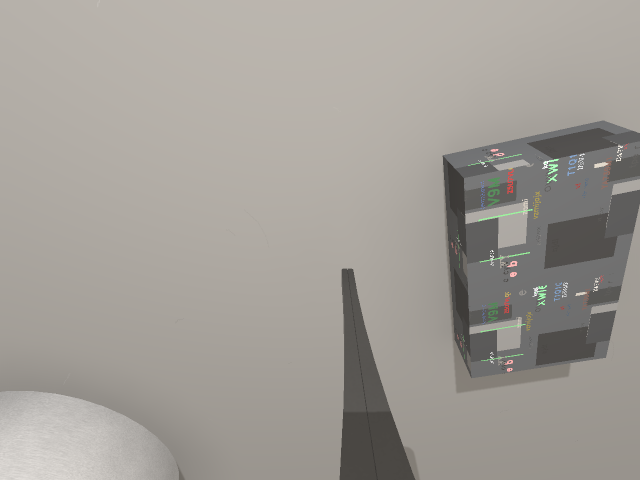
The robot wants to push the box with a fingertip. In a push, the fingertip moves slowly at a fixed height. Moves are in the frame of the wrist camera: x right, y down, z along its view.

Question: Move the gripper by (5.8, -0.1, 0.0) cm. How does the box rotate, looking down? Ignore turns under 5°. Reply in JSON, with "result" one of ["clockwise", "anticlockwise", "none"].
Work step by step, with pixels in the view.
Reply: The push goes from (347, 273) to (498, 271).
In the view, it goes mostly right.
The center of mass is at (530, 263). Projected to the push's height, it's at (537, 271).
The push's line passes through the center of mass.
Pushing right, through the center of mass, slides it with almost no turn.
Answer: {"result": "none"}

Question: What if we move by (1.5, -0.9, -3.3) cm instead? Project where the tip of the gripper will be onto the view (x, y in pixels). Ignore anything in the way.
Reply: (404, 252)

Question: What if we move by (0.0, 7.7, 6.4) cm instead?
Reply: (338, 402)
